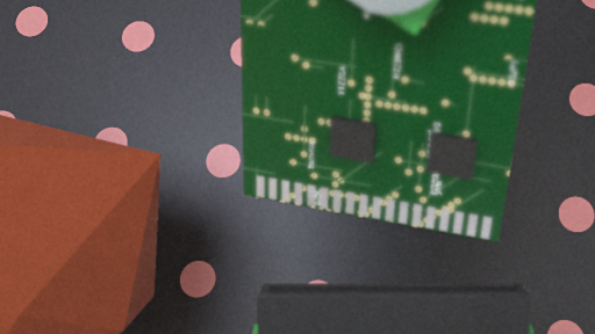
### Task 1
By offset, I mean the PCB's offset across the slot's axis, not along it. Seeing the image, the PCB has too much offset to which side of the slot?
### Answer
The left
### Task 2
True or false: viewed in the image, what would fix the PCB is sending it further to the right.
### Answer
True
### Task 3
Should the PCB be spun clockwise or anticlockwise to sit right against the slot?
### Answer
anticlockwise
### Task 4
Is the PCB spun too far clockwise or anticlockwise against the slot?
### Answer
clockwise
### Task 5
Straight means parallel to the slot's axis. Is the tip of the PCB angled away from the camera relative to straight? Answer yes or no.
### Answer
yes
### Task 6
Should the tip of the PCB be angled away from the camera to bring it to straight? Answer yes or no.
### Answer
no
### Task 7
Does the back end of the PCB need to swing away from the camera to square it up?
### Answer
Yes
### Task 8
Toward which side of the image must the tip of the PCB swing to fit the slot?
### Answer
Right
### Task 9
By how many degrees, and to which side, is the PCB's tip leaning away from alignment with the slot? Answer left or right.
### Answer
4 degrees, left
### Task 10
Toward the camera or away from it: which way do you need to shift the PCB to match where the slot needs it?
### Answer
Away
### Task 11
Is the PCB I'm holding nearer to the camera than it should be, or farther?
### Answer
It's nearer than it should be.
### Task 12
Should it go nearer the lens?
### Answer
No
